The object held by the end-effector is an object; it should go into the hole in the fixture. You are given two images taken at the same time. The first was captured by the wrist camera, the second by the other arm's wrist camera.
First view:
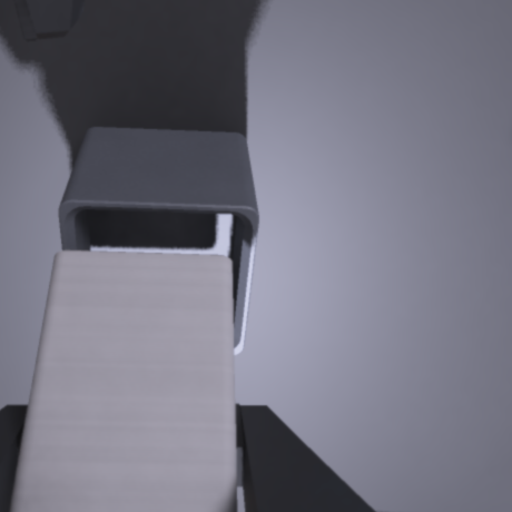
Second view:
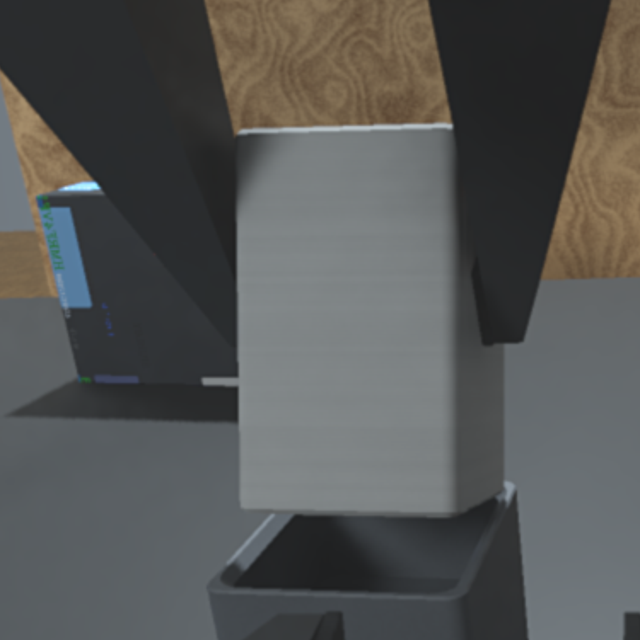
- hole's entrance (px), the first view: x=158, y=285
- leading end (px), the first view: x=146, y=298
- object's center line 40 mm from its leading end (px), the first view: x=135, y=457
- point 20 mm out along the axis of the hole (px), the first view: x=155, y=337
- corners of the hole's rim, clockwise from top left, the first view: x=71, y=212, x=246, y=219, x=232, y=347, x=83, y=343
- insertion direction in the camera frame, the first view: [-0.01, -0.60, 0.80]
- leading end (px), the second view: x=382, y=502
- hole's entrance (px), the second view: x=373, y=530
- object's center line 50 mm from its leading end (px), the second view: x=380, y=237
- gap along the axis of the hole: 6.5 mm
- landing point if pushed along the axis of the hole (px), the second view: x=386, y=532
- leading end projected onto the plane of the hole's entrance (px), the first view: x=148, y=283
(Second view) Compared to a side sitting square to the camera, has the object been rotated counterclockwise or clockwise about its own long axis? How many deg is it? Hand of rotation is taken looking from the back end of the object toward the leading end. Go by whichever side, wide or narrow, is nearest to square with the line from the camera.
clockwise, 19°
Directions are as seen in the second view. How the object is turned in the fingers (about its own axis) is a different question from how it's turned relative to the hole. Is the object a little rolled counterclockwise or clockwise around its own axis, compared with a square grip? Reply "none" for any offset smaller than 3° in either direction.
none
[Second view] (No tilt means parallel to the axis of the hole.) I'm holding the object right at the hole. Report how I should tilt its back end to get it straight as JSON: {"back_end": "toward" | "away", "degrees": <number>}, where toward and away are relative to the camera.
{"back_end": "toward", "degrees": 18}
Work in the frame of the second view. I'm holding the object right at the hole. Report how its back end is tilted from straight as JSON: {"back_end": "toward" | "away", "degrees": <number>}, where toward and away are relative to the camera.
{"back_end": "away", "degrees": 18}
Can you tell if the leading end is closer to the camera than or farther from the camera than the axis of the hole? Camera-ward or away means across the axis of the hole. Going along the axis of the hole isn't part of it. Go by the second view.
closer
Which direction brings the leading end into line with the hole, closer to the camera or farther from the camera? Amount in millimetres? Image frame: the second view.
farther, 1.6 mm
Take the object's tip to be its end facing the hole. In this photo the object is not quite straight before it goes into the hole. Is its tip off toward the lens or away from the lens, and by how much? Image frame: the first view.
Toward the lens, 19°
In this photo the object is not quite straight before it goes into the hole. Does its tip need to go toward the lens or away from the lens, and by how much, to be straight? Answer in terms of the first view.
Away from the lens, 19°
